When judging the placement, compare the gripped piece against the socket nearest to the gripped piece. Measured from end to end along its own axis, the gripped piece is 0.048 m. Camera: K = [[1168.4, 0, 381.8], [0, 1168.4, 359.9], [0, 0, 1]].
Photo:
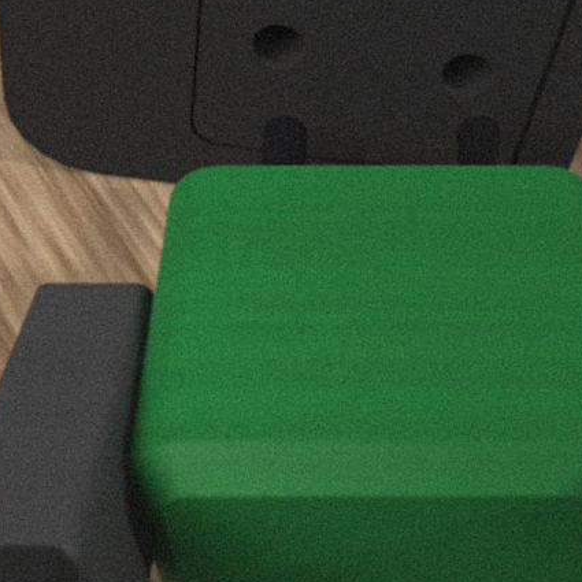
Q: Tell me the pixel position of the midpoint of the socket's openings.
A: (373, 61)
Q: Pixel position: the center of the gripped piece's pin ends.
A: (381, 129)
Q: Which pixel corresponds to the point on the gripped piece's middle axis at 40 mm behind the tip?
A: (382, 474)
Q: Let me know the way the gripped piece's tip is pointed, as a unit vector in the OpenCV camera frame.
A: [0.00, -0.79, 0.61]
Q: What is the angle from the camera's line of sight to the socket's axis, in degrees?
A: 38.2°
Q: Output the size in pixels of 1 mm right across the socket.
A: 10.1
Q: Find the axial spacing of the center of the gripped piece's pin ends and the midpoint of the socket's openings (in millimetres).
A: 5.5 mm
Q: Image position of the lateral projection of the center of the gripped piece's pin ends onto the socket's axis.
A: (373, 98)
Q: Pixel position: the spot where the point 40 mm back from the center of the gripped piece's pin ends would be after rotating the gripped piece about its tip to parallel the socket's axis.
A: (382, 474)
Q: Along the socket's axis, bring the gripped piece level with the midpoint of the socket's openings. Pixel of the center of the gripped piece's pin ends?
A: (381, 92)
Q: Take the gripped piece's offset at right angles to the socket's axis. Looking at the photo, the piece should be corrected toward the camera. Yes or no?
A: Yes
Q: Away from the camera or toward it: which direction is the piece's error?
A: Away from the camera.
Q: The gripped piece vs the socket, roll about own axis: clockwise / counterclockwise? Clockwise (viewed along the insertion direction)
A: Counterclockwise
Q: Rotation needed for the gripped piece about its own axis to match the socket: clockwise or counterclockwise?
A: Clockwise
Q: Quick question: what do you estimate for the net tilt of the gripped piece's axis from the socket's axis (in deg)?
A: 0.0°
